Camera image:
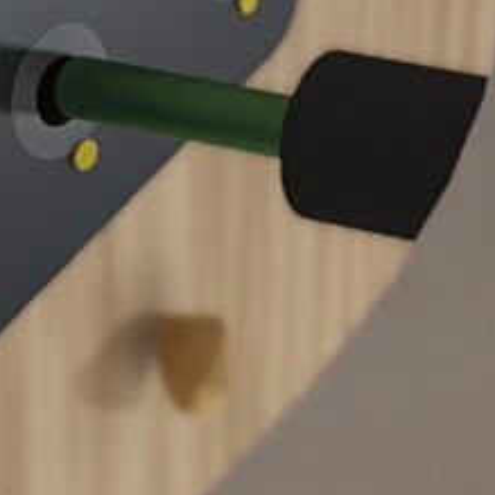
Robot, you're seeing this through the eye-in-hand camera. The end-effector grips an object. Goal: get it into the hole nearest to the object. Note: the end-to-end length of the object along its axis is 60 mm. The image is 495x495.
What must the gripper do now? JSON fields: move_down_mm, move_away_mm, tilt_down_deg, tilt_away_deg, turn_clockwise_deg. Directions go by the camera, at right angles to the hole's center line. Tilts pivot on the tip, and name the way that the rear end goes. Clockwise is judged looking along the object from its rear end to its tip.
{"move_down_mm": 0.5, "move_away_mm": -0.3, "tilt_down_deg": 3, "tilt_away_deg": -1, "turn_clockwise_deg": 0}
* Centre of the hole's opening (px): [60, 91]
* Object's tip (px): [68, 85]
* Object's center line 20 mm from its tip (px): [354, 140]
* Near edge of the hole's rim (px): [37, 85]
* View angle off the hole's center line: 52 deg

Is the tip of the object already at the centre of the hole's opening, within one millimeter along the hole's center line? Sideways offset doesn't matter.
Yes
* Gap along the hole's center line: 0.2 mm
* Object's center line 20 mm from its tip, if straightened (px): [346, 156]
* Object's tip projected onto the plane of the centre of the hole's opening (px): [65, 84]
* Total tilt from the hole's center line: 3 deg
